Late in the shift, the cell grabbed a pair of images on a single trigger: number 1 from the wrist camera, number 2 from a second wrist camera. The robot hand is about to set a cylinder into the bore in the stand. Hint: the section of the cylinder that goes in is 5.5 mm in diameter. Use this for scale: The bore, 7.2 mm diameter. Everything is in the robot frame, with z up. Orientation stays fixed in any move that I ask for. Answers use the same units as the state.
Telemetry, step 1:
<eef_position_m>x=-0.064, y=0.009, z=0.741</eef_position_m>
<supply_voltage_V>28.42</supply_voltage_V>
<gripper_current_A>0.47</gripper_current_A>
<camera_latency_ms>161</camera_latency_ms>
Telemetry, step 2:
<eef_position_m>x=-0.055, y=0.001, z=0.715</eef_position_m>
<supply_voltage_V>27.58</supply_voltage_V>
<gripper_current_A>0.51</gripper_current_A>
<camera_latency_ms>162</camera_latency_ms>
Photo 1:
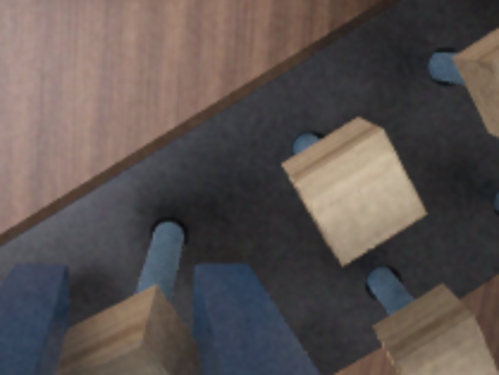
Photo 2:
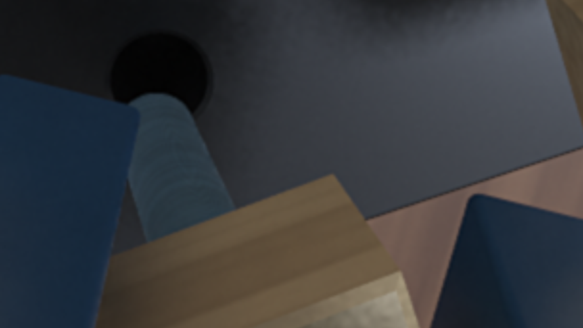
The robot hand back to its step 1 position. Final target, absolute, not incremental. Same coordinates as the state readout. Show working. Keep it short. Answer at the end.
Now at x=-0.055, y=0.001, z=0.715
Move by x=-0.009, y=0.008, z=0.026
x: -0.055 - 0.009 = -0.064
y: 0.001 + 0.008 = 0.009
z: 0.715 + 0.026 = 0.741
Answer: x=-0.064, y=0.009, z=0.741
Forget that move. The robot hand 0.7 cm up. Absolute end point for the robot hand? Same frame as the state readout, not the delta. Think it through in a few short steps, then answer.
Now at x=-0.055, y=0.001, z=0.715
Move by x=0.000, y=0.000, z=0.007
x: -0.055 + 0.000 = -0.055
y: 0.001 + 0.000 = 0.001
z: 0.715 + 0.007 = 0.722
Answer: x=-0.055, y=0.001, z=0.722
